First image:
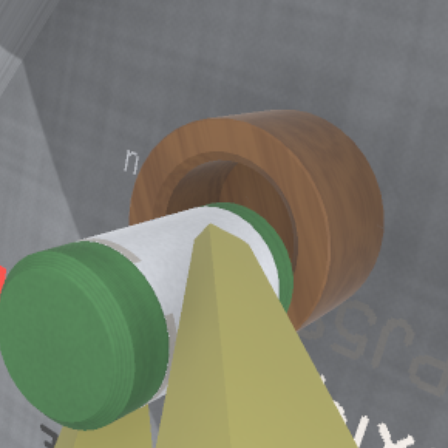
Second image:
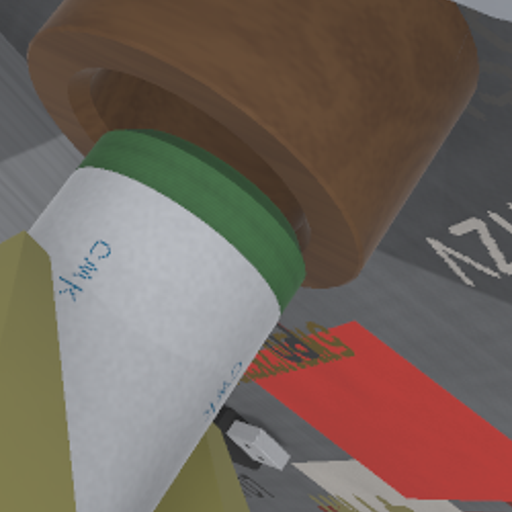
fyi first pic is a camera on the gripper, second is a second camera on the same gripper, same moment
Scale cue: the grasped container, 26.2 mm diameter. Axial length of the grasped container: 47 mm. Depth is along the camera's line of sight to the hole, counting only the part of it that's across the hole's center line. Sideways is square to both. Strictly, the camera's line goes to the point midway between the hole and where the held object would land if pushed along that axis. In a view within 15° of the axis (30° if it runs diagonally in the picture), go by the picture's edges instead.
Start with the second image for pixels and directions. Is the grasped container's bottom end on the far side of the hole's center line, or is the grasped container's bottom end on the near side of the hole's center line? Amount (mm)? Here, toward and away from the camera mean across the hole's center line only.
Near side, 5.9 mm
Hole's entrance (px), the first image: [220, 237]
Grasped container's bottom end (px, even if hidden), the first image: [234, 271]
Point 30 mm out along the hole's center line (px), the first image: [117, 273]
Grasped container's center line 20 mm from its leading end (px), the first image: [169, 299]
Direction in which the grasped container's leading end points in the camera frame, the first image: [0.62, -0.08, 0.78]
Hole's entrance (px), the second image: [184, 165]
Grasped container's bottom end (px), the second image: [208, 196]
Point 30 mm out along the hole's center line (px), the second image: [26, 382]
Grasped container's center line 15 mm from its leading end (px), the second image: [129, 308]
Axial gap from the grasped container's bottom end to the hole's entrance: 3.4 mm
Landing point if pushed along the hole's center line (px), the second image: [225, 172]
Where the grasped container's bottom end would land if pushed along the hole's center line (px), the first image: [244, 267]
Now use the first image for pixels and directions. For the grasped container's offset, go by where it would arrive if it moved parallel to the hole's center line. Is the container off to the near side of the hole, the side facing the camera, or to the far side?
near
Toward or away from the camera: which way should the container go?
Away from the camera
